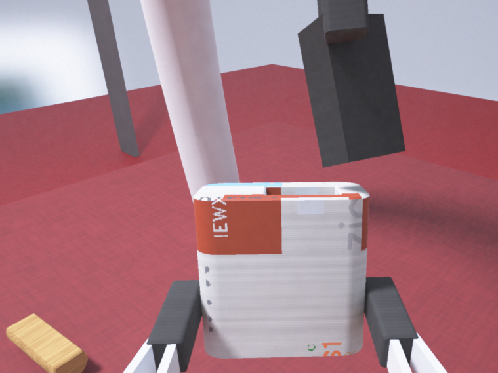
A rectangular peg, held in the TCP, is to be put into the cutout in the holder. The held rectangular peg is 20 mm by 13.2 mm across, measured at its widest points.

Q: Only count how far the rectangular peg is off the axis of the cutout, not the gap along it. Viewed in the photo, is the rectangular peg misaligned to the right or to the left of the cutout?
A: Right
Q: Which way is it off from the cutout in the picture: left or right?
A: Right
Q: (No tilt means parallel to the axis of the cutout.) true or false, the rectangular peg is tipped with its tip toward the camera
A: true
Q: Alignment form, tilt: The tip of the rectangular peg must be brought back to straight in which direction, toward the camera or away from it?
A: The tip must be brought back 8° away from the camera.
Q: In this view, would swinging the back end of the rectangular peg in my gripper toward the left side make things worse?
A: Yes
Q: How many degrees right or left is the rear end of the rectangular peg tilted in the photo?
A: 12° left.
